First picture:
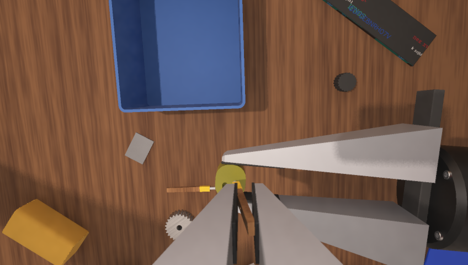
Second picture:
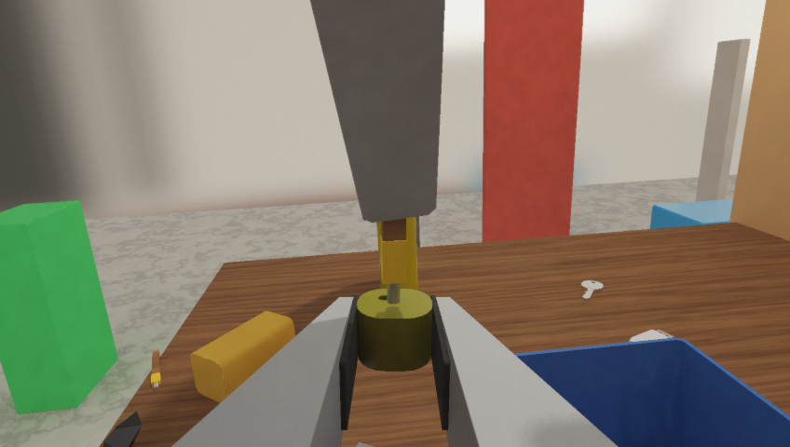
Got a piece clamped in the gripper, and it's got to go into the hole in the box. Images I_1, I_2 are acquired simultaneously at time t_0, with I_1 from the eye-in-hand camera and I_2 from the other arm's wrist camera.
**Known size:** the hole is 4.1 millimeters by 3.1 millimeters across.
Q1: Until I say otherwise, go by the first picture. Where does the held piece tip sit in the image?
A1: (235, 183)
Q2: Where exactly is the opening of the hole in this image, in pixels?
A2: (224, 185)
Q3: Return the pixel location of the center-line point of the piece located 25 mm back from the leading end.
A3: (240, 197)
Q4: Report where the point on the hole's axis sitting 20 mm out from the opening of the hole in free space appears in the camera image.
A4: (223, 197)
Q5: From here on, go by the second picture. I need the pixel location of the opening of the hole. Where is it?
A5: (385, 297)
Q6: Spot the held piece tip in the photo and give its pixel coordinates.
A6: (393, 301)
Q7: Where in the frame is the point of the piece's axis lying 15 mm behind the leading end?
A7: (393, 252)
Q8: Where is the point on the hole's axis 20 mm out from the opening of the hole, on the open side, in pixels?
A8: (384, 231)
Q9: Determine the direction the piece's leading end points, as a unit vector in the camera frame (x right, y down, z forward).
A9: [0.00, 0.92, 0.38]
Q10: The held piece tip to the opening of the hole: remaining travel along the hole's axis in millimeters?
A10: 1.7 mm
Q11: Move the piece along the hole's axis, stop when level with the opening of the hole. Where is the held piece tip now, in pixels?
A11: (393, 307)
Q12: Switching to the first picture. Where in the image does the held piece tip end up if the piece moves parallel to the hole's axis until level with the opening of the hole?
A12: (234, 182)
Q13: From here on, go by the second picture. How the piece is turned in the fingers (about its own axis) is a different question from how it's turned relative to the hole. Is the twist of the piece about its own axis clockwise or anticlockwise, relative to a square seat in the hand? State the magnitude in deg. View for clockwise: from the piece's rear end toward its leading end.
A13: Can't tell exactly from this view: probably between 17° clockwise and 19° anticlockwise. A closer look or another angle would help.
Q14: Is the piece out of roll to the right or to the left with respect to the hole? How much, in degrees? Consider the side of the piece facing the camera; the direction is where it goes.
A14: Unclear from this view: somewhere between 1° right and 37° right. I'd look again from closer, or from another side.
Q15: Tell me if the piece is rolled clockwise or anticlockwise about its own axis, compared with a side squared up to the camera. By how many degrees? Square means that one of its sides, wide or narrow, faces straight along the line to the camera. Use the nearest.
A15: Unclear from this view: probably between 21° clockwise and 15° anticlockwise. A closer look or another angle would help.
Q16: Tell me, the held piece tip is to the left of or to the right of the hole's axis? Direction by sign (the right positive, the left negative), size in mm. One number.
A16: 2.3
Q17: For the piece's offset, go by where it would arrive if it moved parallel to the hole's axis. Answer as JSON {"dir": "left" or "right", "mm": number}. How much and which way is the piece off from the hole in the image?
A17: {"dir": "right", "mm": 2.3}
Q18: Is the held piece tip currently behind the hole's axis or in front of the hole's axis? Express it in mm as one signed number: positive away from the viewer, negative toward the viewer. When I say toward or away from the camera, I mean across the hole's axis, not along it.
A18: -6.0
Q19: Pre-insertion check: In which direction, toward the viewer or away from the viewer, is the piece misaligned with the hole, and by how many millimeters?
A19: Toward the viewer, 6.0 mm
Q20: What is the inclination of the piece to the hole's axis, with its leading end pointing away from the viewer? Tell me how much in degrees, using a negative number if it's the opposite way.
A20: 6
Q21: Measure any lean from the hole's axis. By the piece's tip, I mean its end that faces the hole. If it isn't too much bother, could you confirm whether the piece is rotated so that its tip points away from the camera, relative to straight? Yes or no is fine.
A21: Yes
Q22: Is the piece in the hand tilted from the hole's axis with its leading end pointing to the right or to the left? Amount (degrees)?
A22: 0°
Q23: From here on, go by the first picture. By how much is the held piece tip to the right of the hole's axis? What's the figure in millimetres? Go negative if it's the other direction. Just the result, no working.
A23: 6.0
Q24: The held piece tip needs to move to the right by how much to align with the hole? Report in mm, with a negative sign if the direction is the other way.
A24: -6.0
